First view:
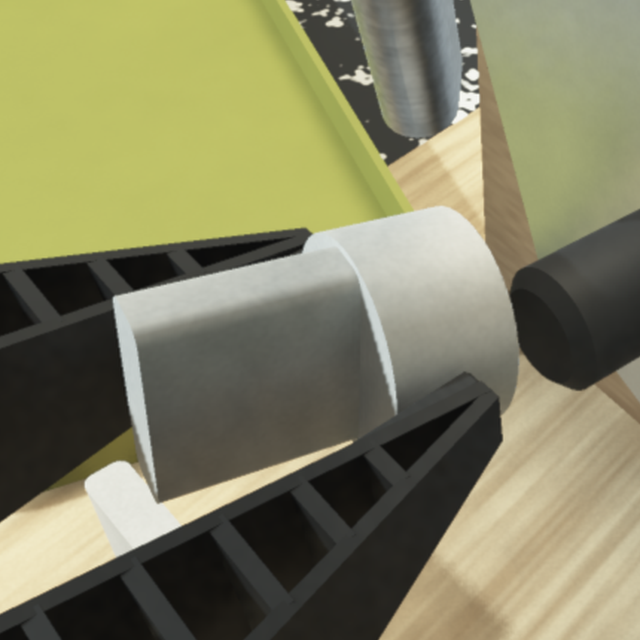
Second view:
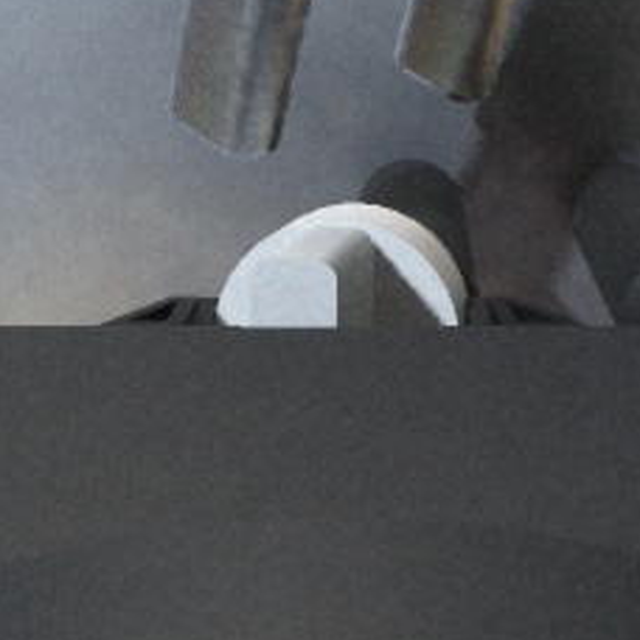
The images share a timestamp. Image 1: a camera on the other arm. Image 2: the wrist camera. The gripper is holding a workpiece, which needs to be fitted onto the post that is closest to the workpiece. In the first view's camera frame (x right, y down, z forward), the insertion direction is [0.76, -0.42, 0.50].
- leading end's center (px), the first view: (463, 313)
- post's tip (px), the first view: (539, 336)
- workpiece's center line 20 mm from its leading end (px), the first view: (304, 358)
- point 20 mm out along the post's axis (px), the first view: (399, 413)
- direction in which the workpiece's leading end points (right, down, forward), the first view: [0.82, -0.25, 0.52]
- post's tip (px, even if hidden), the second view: (413, 319)
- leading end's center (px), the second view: (356, 315)
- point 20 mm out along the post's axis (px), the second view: (414, 380)
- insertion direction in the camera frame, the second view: [0.04, -0.31, 0.95]
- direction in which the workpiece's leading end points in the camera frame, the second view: [0.16, -0.17, 0.97]
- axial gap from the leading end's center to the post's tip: 6.3 mm
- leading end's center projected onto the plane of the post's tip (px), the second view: (358, 298)
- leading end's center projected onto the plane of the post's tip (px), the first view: (505, 291)
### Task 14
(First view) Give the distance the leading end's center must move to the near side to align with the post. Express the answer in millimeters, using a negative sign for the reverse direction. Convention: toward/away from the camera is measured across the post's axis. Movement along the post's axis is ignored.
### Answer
2.4
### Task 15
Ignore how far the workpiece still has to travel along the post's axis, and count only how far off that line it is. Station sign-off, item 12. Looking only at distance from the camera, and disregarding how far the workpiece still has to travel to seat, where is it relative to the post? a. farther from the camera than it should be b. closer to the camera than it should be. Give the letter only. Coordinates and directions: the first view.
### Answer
a
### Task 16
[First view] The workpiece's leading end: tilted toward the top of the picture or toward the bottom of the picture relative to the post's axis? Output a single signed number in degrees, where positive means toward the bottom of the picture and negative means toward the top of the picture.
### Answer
10.4
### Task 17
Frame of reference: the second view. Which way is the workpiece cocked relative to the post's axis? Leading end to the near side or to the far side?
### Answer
far side
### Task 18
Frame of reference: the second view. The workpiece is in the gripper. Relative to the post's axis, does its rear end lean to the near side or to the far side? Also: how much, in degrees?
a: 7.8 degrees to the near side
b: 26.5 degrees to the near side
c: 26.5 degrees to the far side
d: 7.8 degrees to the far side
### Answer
a
